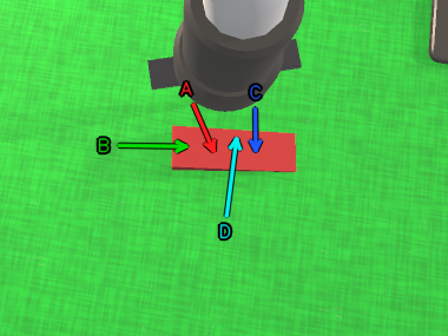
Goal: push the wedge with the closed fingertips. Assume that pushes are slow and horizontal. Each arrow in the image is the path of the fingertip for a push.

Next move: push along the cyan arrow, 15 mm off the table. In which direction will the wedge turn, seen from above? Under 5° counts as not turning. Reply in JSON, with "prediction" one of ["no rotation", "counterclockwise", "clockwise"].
{"prediction": "counterclockwise"}
